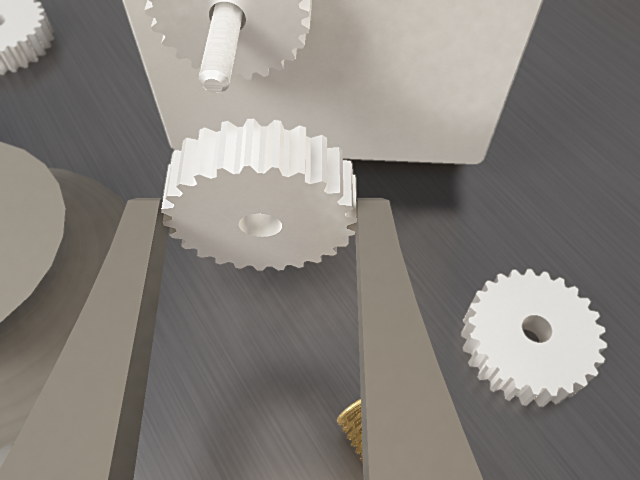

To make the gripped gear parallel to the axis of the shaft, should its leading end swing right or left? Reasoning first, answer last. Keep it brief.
Leading end at (262, 182)
10 mm back along its center line: (260, 225)
If it were straight, that would be at (257, 225)
The difference has a component of 3.0 px right
At about 5.42 px/mm, that's 3.0 / 5.42 = 0.6 mm
Its back end leans asin(0.6 / 10) = 3° that way, so its leading end points left
Final answer: right
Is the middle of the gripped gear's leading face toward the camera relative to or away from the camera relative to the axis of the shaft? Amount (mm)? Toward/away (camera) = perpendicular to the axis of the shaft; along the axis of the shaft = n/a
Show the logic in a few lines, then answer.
Leading end at (262, 182), shaft at (213, 85)
Gap along the axis ≈ 17.2 mm
Pushed straight on, it lands at (271, 116)
Its miss has a component of 18.1 px away from the camera
Scale that way ≈ 3.46 px/mm
Offset = 18.1 / 3.46 = 5.2 mm
Final answer: away, 5.2 mm
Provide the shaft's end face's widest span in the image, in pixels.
20 px
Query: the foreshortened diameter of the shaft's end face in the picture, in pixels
13 px
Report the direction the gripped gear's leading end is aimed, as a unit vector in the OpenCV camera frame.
[0.00, -0.86, 0.51]
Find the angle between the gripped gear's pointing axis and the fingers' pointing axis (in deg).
0 degrees
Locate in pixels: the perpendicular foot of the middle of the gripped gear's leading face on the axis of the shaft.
(199, 153)
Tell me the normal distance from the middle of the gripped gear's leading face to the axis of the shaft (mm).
13.6 mm
